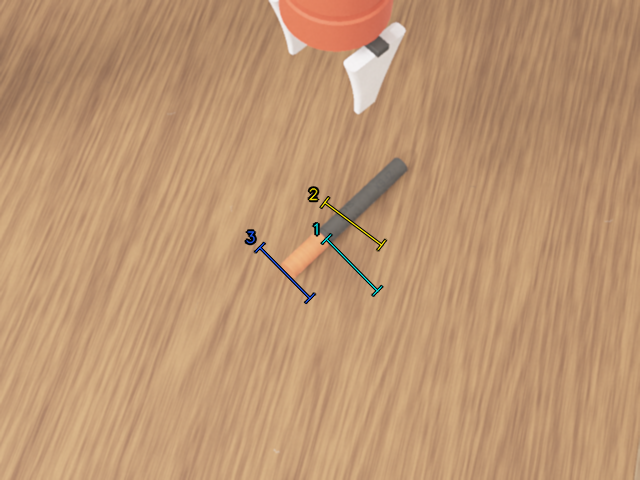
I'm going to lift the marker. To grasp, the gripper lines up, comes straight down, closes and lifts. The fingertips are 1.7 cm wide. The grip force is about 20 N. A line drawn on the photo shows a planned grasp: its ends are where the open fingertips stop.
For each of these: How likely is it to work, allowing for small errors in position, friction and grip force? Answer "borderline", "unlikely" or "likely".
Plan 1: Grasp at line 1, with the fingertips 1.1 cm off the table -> unlikely
